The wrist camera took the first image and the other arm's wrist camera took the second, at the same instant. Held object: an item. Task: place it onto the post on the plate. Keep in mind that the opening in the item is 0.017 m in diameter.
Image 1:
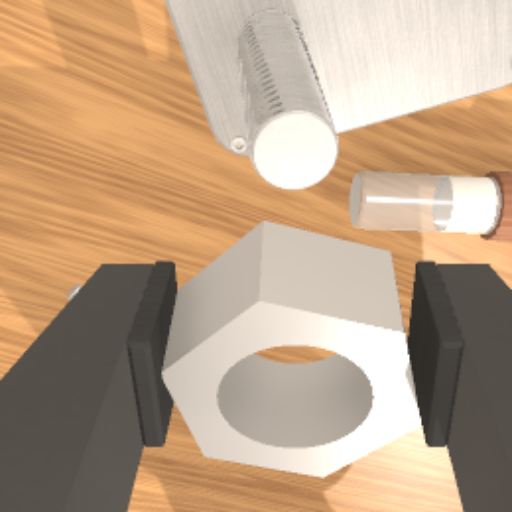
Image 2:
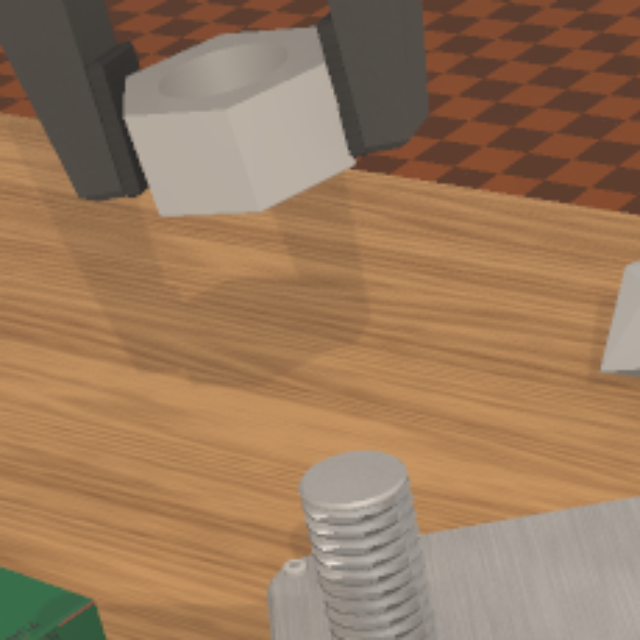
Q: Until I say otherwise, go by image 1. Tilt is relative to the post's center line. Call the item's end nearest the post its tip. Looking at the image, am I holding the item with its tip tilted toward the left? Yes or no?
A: No

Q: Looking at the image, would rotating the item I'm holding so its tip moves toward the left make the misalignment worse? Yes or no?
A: No

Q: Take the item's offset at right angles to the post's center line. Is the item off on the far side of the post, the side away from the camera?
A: No

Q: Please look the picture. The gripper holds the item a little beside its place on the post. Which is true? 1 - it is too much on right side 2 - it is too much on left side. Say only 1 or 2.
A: 2

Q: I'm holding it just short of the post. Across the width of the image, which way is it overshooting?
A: To the left.
